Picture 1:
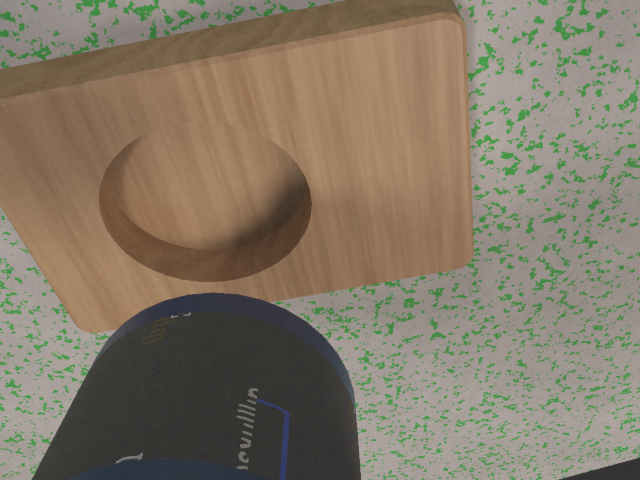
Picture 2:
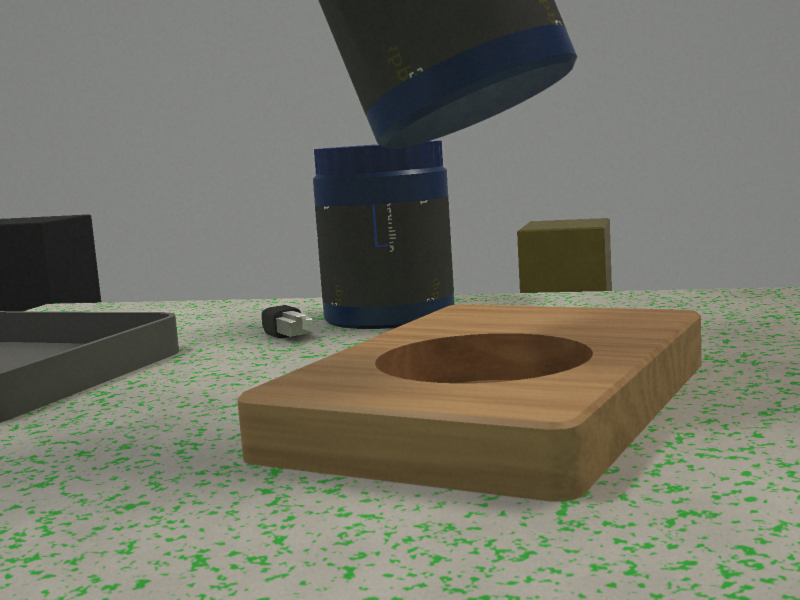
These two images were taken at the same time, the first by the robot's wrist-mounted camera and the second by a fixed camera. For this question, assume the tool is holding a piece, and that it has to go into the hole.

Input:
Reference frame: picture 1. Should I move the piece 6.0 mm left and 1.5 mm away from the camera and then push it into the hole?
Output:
Not yet. Tilt the piece's back end 7° right and 20° away from the camera, pivoting on its leading end. Then make that move, and slide it straight in.
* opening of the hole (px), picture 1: [207, 209]
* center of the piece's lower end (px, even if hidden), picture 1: [222, 407]
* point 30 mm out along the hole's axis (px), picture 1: [204, 277]
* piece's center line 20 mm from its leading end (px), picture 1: [211, 462]
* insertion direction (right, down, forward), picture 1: [-0.08, -0.68, 0.73]
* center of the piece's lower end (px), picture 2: [478, 107]
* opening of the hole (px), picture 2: [482, 355]
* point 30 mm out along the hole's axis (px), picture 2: [477, 259]
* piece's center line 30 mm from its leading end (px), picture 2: [441, 16]
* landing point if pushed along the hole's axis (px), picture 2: [491, 351]
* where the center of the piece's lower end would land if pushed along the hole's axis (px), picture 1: [226, 206]
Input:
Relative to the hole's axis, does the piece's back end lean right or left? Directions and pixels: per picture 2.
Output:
left
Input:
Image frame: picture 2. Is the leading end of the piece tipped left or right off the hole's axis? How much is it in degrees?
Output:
right, 19°
